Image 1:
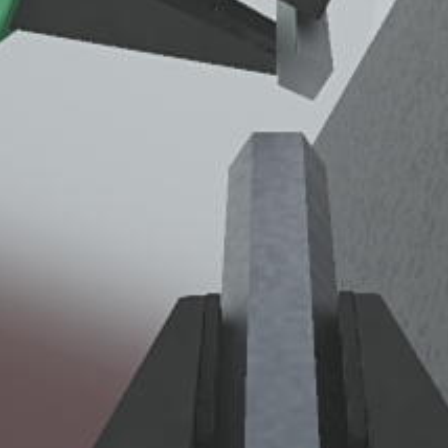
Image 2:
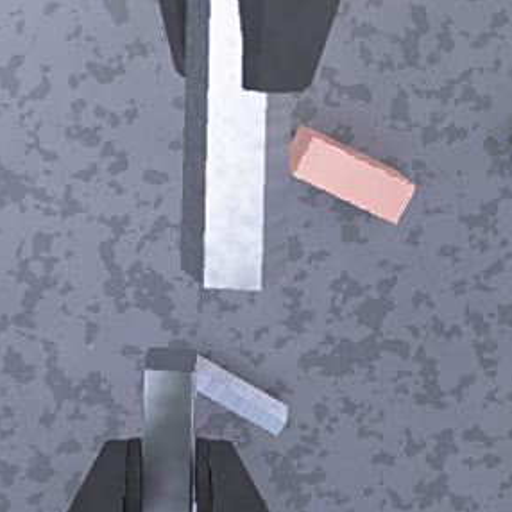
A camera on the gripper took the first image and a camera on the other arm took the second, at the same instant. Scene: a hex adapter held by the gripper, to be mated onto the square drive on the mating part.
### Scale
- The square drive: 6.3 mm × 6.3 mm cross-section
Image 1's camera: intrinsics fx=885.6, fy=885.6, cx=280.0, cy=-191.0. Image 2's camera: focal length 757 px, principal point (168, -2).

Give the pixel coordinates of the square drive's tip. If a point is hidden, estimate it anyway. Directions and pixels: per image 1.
(305, 76)
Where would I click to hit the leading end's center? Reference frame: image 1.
(277, 165)
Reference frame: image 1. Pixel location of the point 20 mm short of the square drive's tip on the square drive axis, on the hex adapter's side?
(311, 173)
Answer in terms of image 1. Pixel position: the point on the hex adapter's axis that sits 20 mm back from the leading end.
(279, 286)
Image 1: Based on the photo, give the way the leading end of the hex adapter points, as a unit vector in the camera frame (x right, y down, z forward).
[-0.01, -0.32, 0.95]
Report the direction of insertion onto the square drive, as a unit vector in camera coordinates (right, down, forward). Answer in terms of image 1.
[-0.01, -0.32, 0.95]
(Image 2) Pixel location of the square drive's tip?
(171, 359)
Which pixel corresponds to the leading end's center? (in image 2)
(233, 274)
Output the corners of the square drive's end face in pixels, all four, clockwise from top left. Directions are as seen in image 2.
(148, 346), (197, 349), (195, 372), (143, 369)
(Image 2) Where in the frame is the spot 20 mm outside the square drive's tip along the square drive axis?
(175, 199)
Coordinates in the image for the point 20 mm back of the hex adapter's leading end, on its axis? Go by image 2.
(237, 112)
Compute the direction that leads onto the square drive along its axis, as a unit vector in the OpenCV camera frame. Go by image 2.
[-0.03, 1.00, -0.02]
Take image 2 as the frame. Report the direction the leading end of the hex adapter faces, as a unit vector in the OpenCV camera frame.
[-0.03, 1.00, -0.02]
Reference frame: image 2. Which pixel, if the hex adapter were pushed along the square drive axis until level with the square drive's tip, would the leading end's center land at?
(231, 365)
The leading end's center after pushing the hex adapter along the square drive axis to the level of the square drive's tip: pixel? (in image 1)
(276, 112)
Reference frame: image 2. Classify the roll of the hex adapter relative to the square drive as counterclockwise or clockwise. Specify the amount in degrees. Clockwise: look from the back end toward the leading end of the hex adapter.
31° clockwise
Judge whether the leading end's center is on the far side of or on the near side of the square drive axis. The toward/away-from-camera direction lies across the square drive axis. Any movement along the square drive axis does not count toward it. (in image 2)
near side
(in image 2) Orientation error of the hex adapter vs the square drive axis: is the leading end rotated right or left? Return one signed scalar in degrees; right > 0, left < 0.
0
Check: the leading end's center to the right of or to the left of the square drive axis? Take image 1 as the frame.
left
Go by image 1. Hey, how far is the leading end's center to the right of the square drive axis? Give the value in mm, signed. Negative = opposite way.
-4
